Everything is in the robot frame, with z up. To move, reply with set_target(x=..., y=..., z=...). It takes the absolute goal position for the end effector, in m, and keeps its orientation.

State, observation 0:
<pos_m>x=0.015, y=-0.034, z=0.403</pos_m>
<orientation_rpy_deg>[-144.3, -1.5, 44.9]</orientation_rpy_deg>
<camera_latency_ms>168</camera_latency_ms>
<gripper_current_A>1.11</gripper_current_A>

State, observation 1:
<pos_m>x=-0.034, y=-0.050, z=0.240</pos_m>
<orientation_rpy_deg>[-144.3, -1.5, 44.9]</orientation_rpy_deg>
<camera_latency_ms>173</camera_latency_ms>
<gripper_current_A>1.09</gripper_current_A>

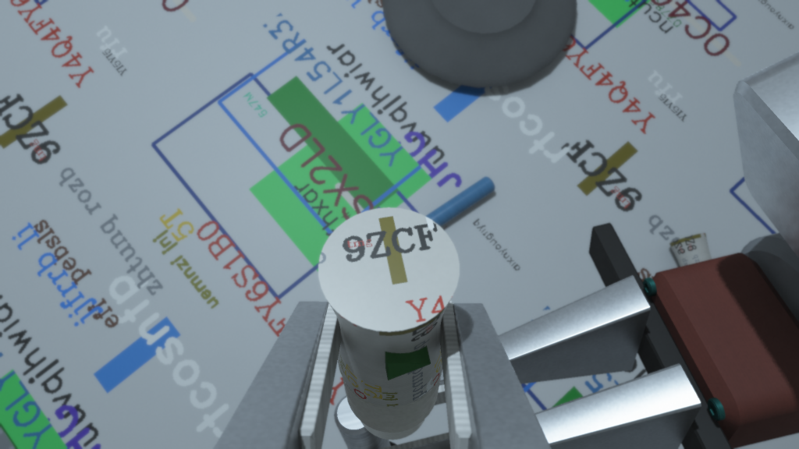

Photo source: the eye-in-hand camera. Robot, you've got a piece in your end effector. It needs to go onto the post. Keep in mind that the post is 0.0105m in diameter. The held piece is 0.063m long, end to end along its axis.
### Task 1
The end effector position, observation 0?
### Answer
x=0.015, y=-0.034, z=0.403
